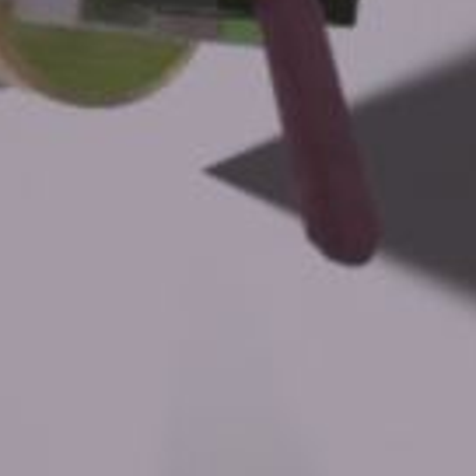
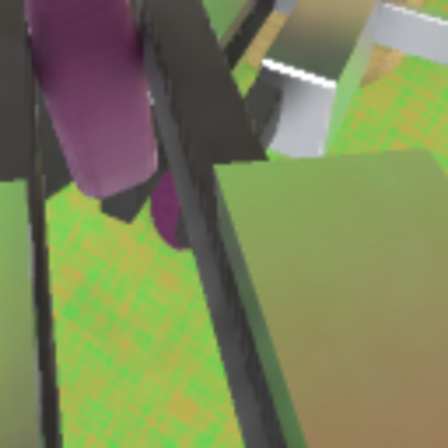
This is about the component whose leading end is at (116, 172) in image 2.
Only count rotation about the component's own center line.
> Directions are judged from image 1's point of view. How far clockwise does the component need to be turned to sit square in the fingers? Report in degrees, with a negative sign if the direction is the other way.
-16
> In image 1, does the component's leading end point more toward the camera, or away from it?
toward
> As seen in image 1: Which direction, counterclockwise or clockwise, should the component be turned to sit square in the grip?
counterclockwise
